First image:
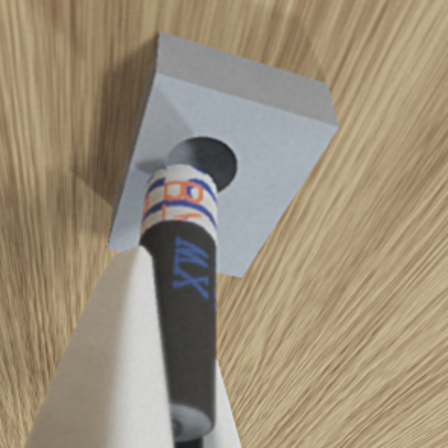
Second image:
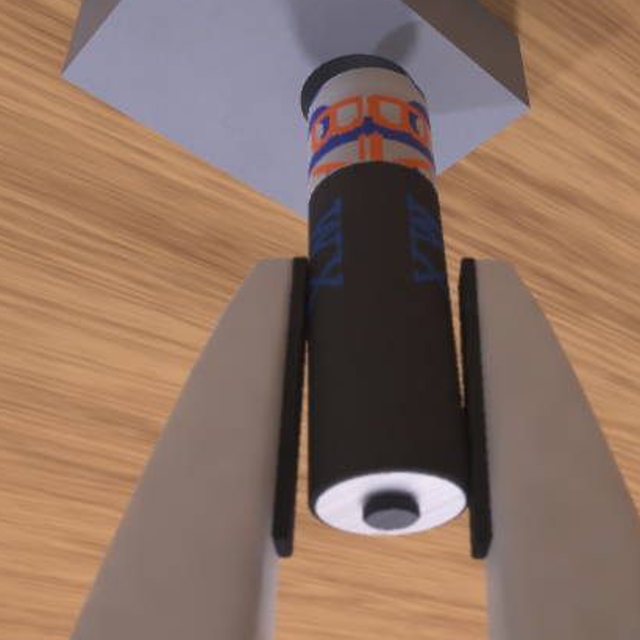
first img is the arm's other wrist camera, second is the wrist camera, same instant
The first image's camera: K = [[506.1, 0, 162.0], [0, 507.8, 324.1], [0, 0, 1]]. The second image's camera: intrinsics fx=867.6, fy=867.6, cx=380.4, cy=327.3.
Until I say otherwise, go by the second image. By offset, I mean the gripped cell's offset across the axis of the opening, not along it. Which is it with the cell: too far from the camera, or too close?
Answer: Too close to the camera, 4.0 mm.
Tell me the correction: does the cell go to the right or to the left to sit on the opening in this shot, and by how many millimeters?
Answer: To the left, 1.0 millimeters
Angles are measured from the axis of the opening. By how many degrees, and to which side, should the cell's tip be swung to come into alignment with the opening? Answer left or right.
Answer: 2 degrees, right
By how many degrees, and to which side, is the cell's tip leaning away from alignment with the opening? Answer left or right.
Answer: 2 degrees, left
